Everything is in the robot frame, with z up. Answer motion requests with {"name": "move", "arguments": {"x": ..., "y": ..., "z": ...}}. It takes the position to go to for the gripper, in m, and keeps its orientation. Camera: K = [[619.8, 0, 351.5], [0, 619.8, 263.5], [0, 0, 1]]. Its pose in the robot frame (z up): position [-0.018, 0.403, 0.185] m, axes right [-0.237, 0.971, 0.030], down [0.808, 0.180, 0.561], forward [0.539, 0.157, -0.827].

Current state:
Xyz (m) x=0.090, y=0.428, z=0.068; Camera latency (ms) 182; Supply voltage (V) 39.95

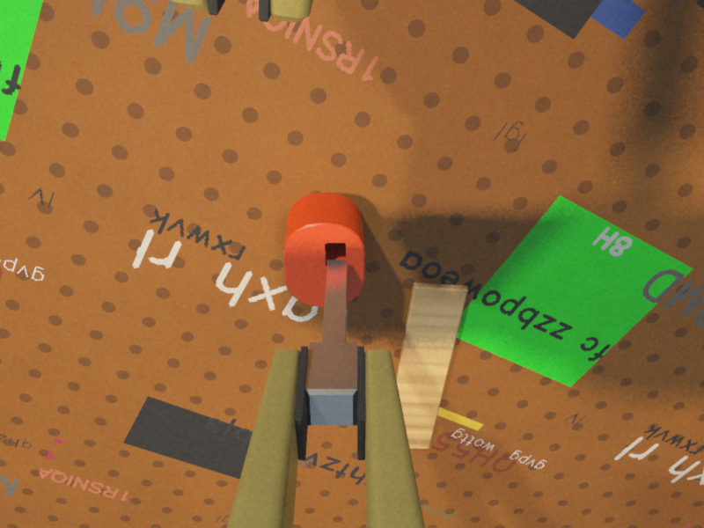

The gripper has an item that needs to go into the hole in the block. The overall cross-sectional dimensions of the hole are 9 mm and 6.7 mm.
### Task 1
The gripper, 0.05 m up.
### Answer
{"name": "move", "arguments": {"x": 0.090, "y": 0.428, "z": 0.118}}
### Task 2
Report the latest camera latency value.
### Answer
182 ms
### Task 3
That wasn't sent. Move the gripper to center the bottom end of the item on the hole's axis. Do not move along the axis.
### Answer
{"name": "move", "arguments": {"x": 0.086, "y": 0.426, "z": 0.068}}
